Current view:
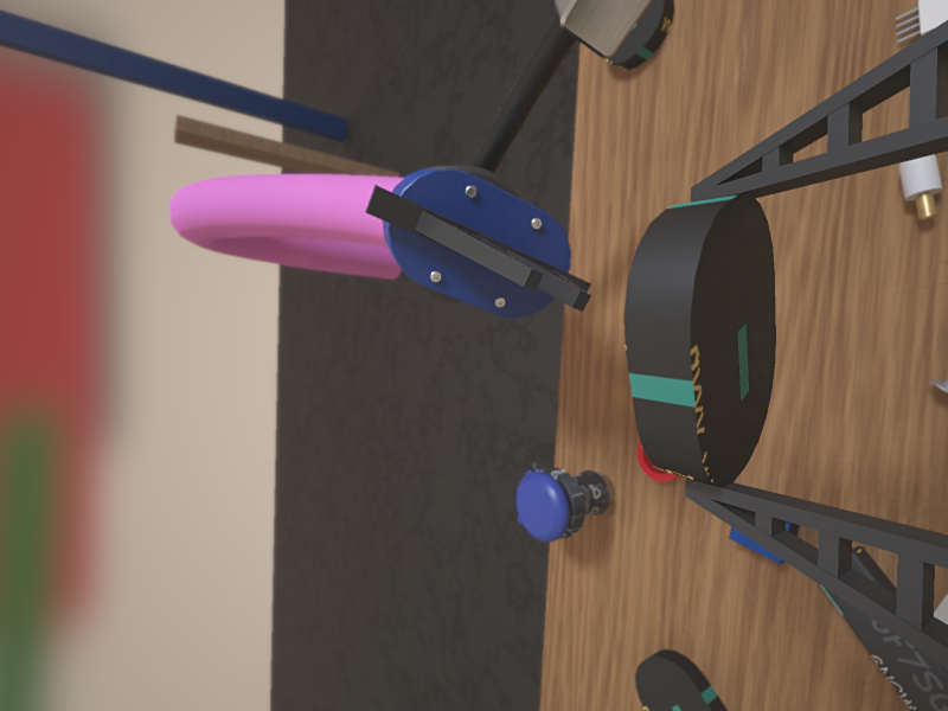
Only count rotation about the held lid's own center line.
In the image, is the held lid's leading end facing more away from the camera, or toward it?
Away
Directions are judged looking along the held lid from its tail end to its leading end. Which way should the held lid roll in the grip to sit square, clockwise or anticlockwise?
Clockwise
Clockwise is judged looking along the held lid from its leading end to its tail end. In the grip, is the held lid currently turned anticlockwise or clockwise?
Clockwise
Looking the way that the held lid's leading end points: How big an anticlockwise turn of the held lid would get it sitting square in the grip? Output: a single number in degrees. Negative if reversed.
-24
